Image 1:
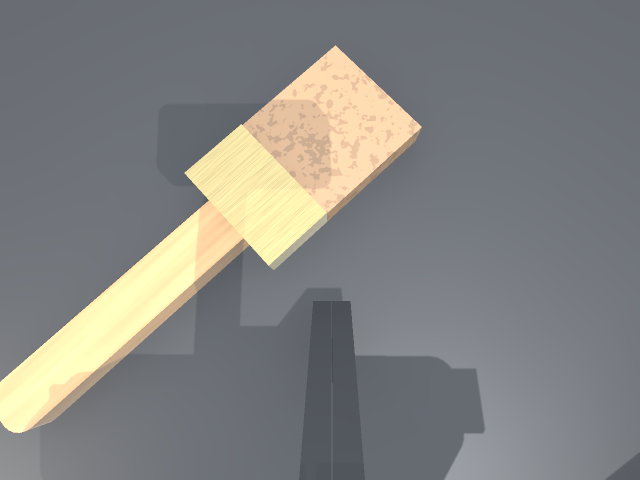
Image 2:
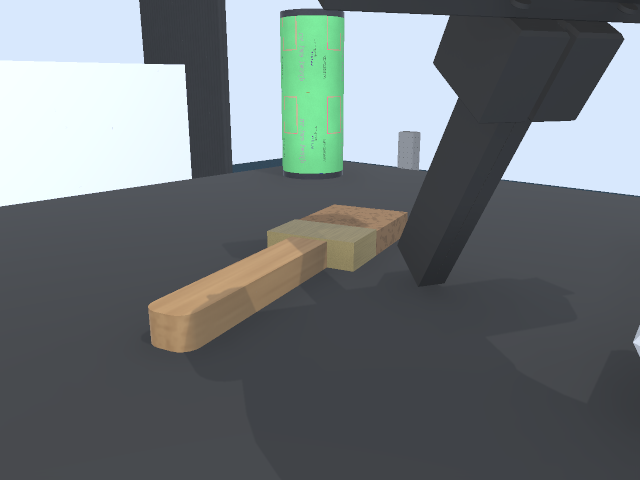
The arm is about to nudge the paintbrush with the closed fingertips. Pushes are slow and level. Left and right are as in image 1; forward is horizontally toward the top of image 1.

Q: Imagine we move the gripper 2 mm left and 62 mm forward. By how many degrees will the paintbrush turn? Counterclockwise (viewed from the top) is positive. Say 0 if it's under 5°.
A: 16
